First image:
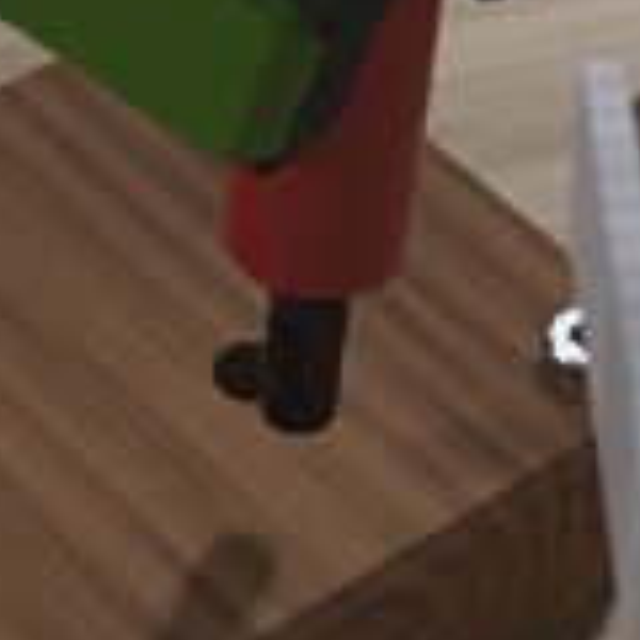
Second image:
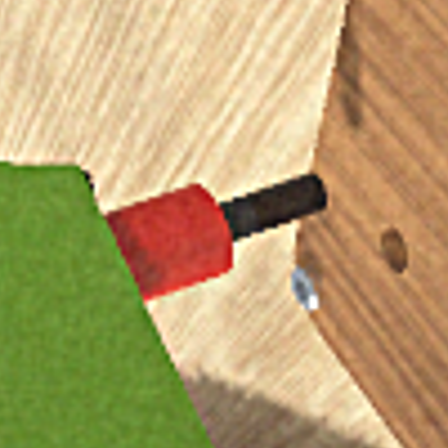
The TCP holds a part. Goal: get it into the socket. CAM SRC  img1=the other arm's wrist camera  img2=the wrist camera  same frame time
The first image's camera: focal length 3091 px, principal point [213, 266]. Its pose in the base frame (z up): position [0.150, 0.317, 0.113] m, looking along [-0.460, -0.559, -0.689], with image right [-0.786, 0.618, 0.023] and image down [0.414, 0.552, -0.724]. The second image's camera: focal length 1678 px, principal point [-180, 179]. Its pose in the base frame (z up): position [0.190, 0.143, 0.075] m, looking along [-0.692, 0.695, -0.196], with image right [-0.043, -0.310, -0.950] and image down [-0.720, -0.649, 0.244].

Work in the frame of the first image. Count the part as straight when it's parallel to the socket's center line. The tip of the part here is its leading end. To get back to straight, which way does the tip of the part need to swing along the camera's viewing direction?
Away from the camera
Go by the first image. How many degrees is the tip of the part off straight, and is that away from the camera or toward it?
3°, toward the camera
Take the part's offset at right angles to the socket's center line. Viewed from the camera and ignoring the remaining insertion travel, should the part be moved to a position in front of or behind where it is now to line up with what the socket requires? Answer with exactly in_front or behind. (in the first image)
behind
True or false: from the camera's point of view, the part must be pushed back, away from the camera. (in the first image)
True
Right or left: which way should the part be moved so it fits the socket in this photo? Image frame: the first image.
left
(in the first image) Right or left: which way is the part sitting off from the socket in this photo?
right
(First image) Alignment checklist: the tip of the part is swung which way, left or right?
left
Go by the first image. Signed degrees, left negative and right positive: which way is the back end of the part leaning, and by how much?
+2°
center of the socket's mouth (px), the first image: [252, 371]
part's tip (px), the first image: [297, 410]
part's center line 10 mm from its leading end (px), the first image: [314, 257]
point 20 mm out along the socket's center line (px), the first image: [265, 80]
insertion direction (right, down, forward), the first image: [-0.02, 0.72, 0.69]
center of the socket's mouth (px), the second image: [393, 248]
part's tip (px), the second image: [317, 191]
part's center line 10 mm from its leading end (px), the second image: [221, 224]
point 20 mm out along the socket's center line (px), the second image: [196, 305]
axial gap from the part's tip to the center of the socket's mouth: 4.4 mm
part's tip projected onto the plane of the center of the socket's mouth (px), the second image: [359, 179]
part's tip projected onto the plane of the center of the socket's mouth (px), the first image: [293, 470]
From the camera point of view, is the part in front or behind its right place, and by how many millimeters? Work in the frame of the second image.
Behind, 2.1 mm
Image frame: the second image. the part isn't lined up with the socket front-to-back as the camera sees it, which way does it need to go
forward, toward the camera
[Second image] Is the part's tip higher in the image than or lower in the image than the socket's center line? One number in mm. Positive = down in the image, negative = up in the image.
-7.0
